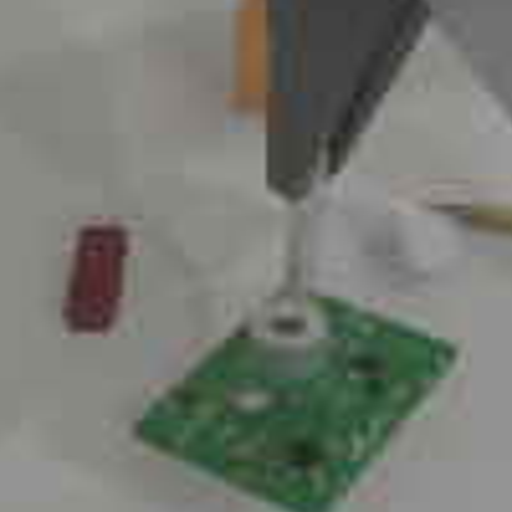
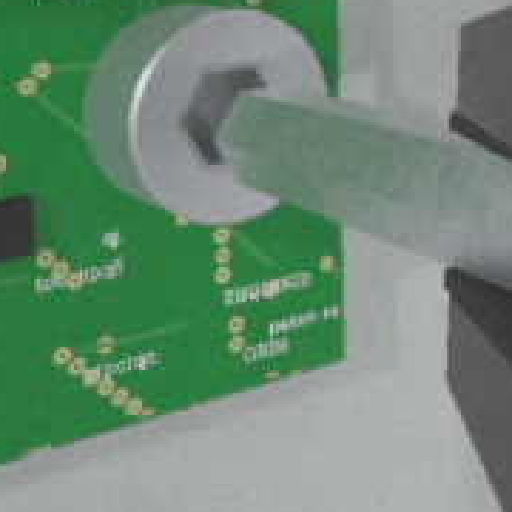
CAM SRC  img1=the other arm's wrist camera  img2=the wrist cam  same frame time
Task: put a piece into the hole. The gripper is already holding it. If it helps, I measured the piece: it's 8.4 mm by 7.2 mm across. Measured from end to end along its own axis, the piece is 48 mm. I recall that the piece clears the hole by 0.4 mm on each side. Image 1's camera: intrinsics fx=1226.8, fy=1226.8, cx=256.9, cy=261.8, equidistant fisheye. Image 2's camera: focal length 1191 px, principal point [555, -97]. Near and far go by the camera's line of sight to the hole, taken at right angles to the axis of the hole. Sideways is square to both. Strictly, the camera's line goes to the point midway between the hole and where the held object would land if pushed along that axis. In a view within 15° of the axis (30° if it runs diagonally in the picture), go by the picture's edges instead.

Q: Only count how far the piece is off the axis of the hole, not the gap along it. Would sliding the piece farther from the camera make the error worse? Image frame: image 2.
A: No
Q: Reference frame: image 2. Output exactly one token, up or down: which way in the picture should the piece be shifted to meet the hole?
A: up
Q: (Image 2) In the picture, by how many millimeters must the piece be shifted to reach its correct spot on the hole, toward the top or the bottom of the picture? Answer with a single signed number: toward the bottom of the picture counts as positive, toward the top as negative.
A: -0.8 mm
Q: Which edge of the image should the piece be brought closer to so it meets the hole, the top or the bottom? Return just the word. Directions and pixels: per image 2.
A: top
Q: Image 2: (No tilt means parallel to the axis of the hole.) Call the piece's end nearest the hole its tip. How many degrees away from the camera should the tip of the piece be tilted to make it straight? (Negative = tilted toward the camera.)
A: -3°
